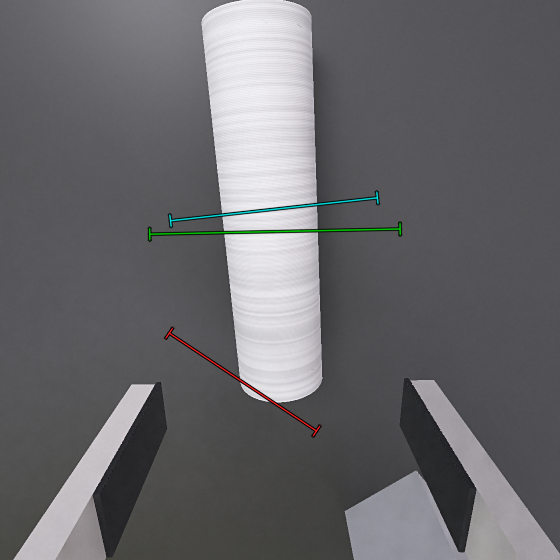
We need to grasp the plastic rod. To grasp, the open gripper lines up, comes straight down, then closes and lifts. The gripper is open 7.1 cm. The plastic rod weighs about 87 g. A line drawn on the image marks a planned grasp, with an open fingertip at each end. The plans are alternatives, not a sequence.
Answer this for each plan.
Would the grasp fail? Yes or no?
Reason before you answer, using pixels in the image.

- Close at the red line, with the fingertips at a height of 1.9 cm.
Open fingertips: (169, 333) and (316, 430)
Way in: clear.
The fingers overlap it by 1.3 cm from their tips.
They meet a corner or a slope.
That's too steep for friction to hold.
Answer: Yes

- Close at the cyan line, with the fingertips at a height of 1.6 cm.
Open fingertips: (170, 220) and (377, 197)
Way in: clear.
The fingers overlap it by 1.6 cm from their tips.
Width at the pads: 3.2 cm
Once gripped, the pads press on it head-on.
Weight: about 87 g
Center of mass: (270, 225), 0.5 cm horizontally from the middle of where it's gripped
The pads can hold that.
Answer: No
